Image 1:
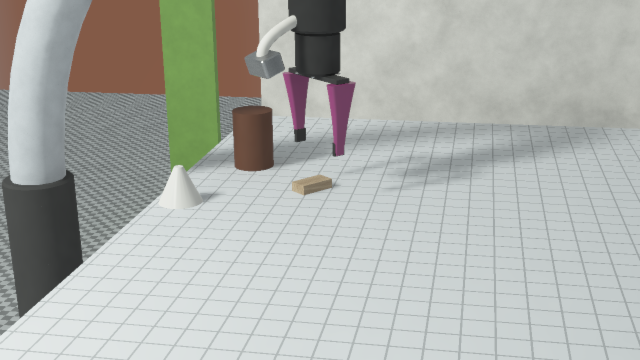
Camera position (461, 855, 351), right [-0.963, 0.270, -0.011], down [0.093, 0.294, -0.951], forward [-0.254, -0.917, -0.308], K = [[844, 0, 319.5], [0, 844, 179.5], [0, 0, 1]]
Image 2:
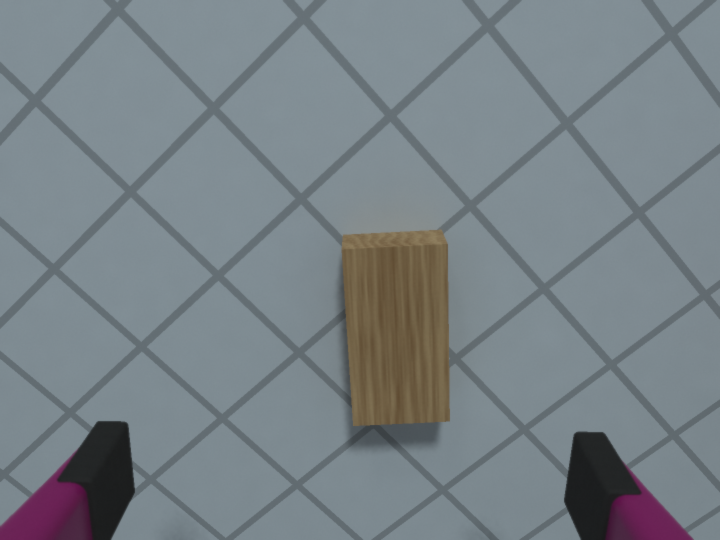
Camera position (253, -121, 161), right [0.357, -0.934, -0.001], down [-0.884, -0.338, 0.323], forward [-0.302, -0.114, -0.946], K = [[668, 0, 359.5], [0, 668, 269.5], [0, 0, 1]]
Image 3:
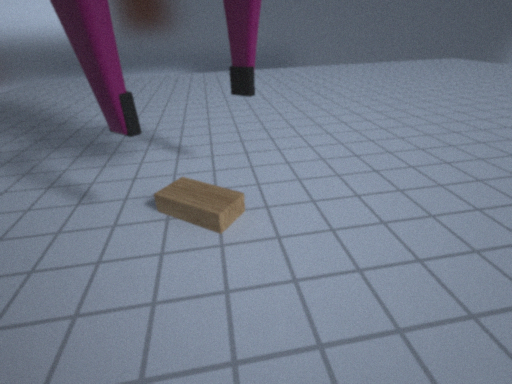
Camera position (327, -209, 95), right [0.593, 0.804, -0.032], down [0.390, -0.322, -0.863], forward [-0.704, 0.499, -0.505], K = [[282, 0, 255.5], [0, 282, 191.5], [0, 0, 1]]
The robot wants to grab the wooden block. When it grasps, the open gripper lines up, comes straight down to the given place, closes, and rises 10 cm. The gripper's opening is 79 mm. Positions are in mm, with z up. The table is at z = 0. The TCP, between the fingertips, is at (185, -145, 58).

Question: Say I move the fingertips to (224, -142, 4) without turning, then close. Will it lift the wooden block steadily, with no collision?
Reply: No.

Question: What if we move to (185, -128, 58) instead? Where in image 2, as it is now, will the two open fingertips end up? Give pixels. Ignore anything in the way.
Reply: (35, 427) and (478, 436)

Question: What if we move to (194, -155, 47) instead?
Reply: (210, 404) and (614, 413)

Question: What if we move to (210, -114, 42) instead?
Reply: (29, 250) and (450, 260)

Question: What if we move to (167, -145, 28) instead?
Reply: (152, 443) and (493, 451)
